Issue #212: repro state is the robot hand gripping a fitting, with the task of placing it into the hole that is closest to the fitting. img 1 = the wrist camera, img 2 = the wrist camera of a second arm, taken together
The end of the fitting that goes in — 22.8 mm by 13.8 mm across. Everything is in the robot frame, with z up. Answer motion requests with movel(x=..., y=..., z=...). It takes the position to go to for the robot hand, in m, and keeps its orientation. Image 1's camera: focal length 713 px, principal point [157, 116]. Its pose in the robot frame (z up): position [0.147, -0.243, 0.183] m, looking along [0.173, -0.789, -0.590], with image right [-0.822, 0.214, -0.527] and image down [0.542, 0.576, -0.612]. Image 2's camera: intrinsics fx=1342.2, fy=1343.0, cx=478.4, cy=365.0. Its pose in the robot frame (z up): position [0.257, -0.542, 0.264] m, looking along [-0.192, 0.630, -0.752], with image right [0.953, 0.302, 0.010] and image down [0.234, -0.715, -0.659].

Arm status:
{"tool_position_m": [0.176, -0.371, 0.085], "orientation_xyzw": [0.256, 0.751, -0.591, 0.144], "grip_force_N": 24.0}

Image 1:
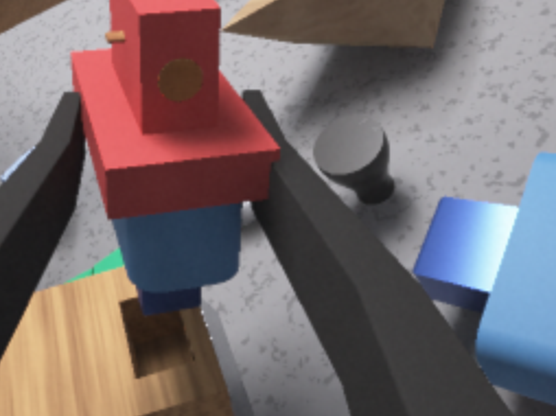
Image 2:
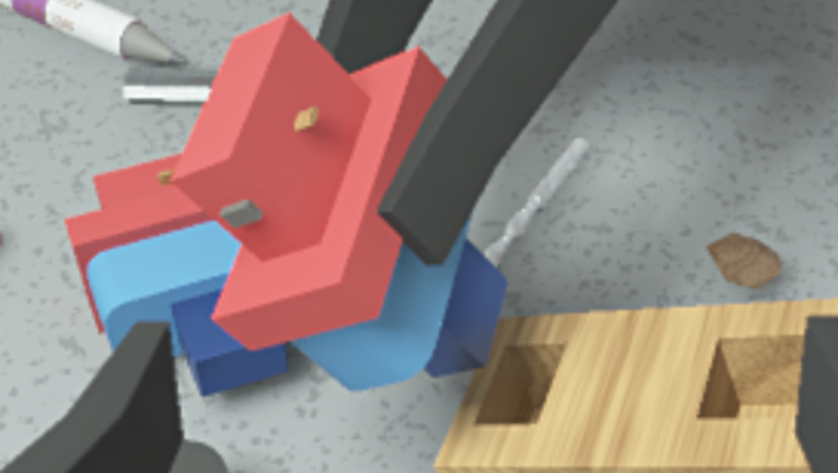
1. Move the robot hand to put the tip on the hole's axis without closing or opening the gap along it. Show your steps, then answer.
Now at [0.176, -0.371, 0.085]
Move by [0.005, 0.000, 0.002]
x: 0.176 + 0.005 = 0.181
y: -0.371 + 0.000 = -0.371
z: 0.085 + 0.002 = 0.087
Answer: movel(x=0.181, y=-0.371, z=0.087)
